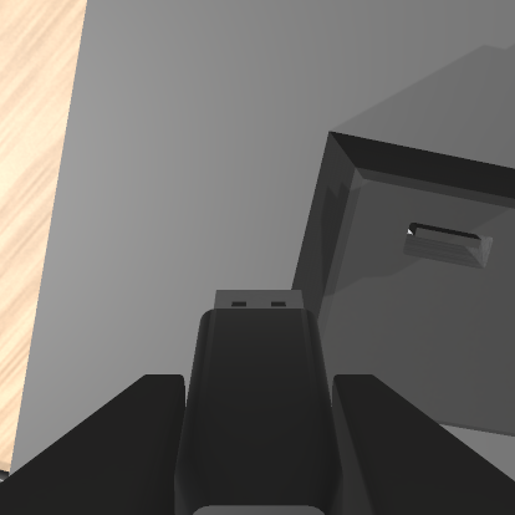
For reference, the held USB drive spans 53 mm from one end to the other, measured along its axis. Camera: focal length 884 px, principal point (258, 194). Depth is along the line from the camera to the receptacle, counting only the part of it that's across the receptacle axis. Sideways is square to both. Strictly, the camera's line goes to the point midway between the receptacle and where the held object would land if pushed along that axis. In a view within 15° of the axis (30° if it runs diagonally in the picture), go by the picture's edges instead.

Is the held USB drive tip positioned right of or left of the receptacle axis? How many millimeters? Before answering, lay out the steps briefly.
Leading end at (258, 304), receptacle at (447, 245)
Gap along the axis ≈ 1.5 mm
Pushed straight in, it lands at (258, 300)
Its miss has a component of 194.7 px left
Scale that way ≈ 7.06 px/mm
Offset = 194.7 / 7.06 = 27.6 mm
Final answer: left, 27.6 mm
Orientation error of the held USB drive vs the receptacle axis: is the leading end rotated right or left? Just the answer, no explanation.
right
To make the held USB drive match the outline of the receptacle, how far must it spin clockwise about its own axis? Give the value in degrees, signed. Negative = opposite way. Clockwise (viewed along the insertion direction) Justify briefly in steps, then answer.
Across its leading end, its midline runs from (215, 304) to (301, 304)
Matched to the receptacle, that would run from (216, 295) to (300, 312)
So it's rolled about 12° counterclockwise
Final answer: +12
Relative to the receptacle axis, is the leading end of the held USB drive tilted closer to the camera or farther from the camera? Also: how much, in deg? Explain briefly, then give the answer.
If it were straight, the held USB drive would be seen about 22° from end-on
It's seen about 21° from end-on
Its tail end leans 22 - 21 = 1° closer to the camera, so its leading end points farther from the camera
Final answer: farther, 1°
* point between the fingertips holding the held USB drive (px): (258, 411)
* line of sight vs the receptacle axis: 24°
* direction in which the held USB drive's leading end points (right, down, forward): [0.00, -0.25, 0.97]
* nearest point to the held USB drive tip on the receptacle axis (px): (450, 249)
